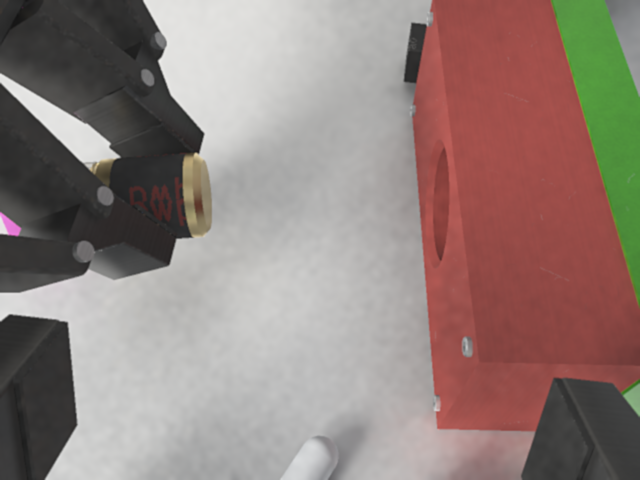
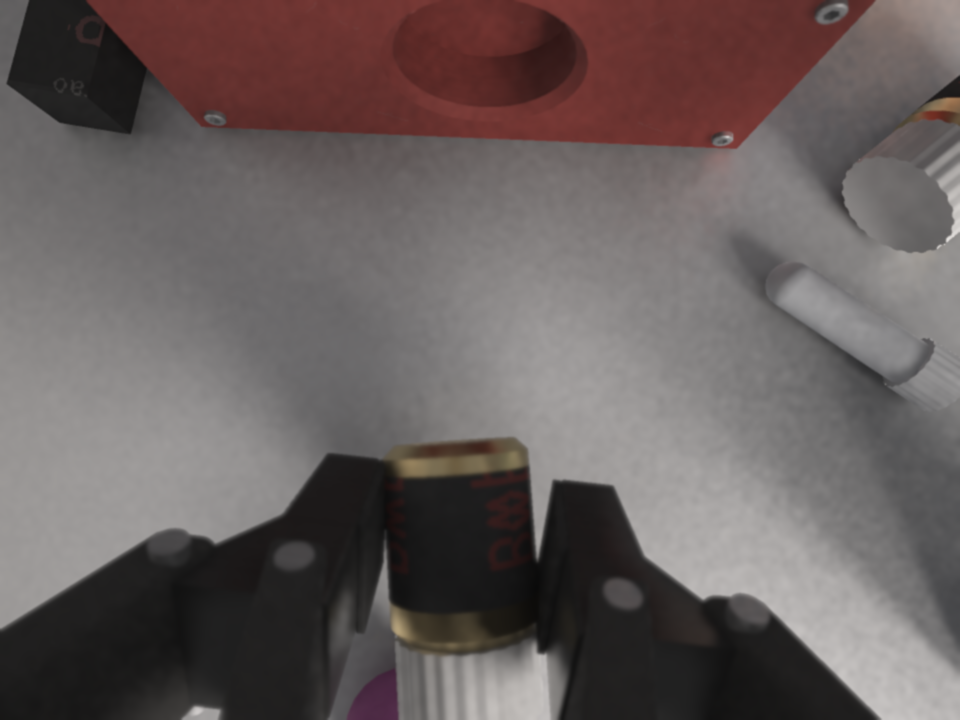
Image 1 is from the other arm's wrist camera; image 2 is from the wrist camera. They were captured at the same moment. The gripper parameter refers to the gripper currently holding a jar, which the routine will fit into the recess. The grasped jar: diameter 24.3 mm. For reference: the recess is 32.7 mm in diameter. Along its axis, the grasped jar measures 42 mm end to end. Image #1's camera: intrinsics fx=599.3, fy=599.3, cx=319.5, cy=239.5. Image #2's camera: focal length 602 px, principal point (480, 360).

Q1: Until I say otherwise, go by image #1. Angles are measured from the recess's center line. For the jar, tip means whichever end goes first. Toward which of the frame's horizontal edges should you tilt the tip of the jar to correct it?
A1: Toward the bottom edge

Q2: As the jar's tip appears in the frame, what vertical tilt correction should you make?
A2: Tip tilted down

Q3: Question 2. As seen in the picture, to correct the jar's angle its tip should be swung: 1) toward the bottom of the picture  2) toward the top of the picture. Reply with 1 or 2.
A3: 1

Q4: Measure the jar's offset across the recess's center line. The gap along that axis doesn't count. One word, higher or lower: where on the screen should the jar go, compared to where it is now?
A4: lower

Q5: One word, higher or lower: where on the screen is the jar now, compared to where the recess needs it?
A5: higher

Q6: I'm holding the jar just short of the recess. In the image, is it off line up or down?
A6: up

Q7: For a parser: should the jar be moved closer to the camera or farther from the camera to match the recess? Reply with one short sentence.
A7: It should be moved closer to the camera.

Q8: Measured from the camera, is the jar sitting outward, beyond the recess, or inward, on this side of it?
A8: Outward

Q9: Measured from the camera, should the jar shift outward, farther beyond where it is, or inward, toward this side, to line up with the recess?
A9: Inward

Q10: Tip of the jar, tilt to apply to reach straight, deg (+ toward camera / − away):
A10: 4°

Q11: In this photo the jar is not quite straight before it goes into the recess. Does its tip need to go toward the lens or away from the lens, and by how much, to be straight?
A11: Toward the lens, 4°

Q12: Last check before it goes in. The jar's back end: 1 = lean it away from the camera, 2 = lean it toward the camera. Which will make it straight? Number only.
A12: 1
